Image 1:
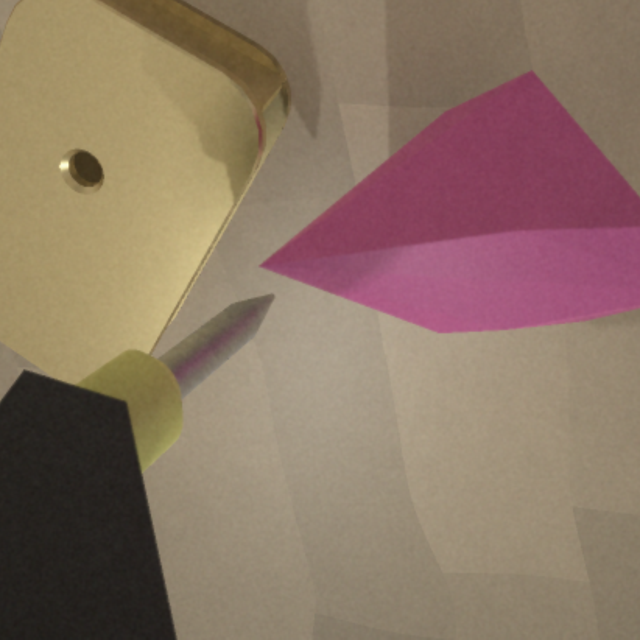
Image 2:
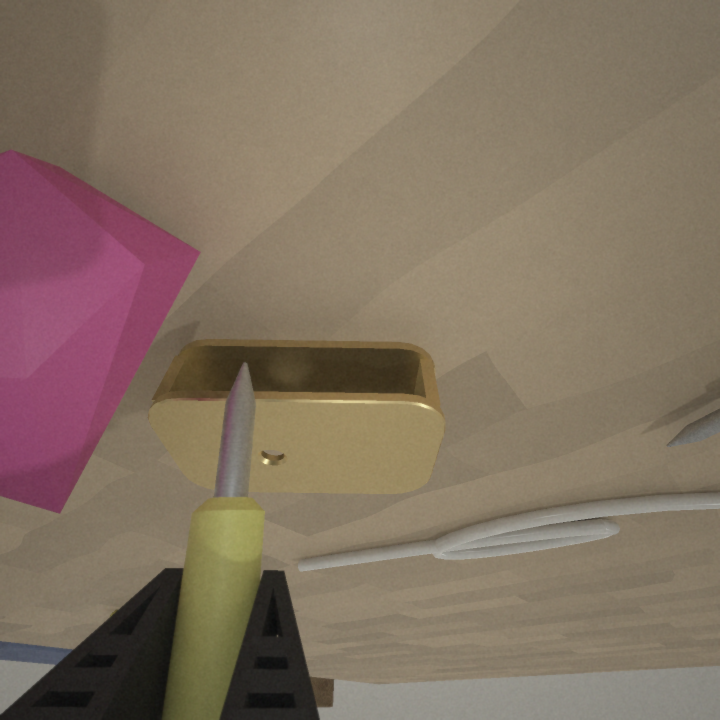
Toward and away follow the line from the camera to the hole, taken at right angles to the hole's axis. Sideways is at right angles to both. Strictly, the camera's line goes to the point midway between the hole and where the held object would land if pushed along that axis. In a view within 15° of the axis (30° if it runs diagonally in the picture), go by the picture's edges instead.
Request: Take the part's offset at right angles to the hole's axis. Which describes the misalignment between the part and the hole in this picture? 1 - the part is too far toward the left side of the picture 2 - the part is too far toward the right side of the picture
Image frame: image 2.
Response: 1
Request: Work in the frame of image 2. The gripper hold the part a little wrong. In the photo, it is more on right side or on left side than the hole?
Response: Left side
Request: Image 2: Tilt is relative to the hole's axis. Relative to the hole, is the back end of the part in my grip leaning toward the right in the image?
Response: Yes
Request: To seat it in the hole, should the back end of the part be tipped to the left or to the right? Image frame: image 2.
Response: left
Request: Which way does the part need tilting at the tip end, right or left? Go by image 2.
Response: Right
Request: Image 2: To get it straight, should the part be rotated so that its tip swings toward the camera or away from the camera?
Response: Away from the camera
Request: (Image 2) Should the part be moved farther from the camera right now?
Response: Yes
